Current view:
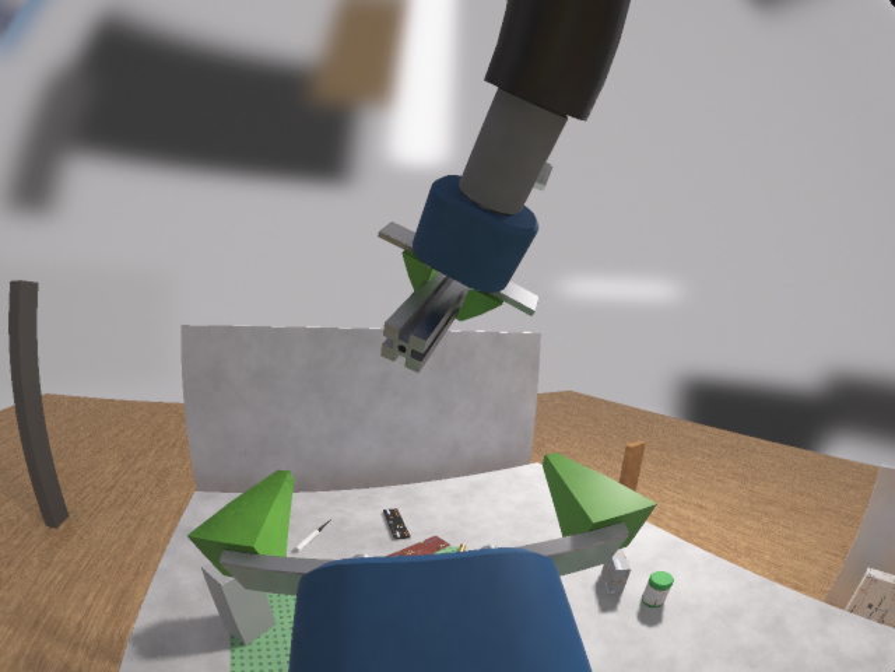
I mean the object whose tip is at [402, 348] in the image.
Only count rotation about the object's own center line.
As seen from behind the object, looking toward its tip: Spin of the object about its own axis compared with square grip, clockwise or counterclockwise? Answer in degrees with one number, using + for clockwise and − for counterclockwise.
8

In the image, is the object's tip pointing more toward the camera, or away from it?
toward

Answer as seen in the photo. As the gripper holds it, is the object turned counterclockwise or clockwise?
counterclockwise
